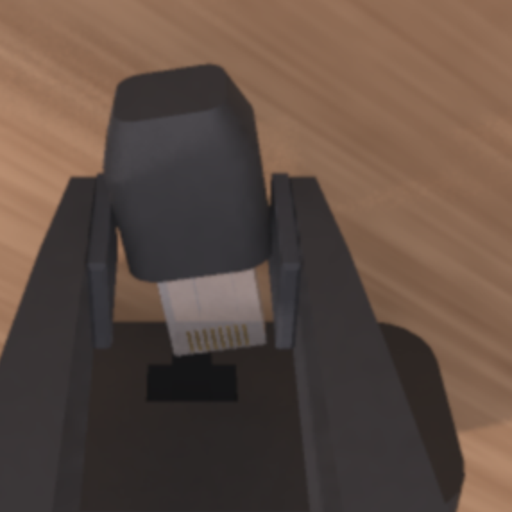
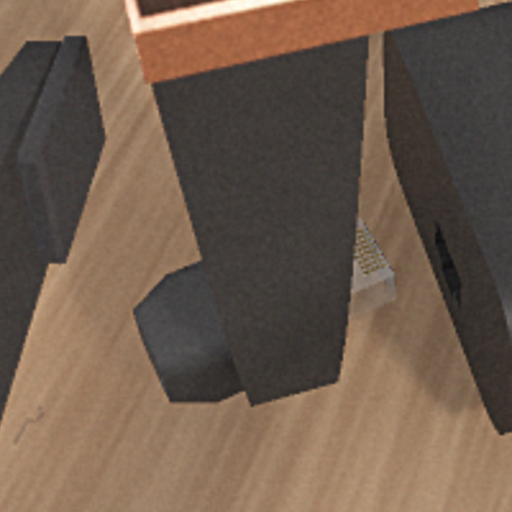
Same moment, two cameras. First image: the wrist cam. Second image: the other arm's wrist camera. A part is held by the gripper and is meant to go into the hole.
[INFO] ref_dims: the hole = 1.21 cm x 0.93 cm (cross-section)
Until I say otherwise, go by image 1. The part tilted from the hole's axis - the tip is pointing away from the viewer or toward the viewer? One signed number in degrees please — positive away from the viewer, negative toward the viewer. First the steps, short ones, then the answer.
If it were straight, the part would be seen about 48° from end-on
It's seen about 49° from end-on
Its back end leans 49 - 48 = 1° away from the viewer, so its tip points toward the viewer
So: -1
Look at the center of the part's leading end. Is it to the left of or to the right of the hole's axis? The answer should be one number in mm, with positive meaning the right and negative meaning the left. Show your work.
Tip at (220, 333), hole at (191, 382)
Gap along the axis ≈ 9.7 mm
Pushed straight in, it lands at (218, 387)
Its miss has a component of 26.8 px to the right
Scale that way ≈ 7.47 px/mm
Offset = 26.8 / 7.47 = 3.6 mm
So: +3.6
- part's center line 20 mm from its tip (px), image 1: (194, 208)
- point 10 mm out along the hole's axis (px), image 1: (192, 326)
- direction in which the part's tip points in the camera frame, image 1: [0.17, 0.80, 0.58]
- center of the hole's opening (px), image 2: (448, 263)
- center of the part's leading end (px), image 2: (378, 257)
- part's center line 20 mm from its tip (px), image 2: (254, 311)
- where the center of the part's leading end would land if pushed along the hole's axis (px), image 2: (440, 241)
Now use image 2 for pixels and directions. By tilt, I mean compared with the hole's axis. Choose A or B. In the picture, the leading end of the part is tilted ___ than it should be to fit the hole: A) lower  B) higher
B
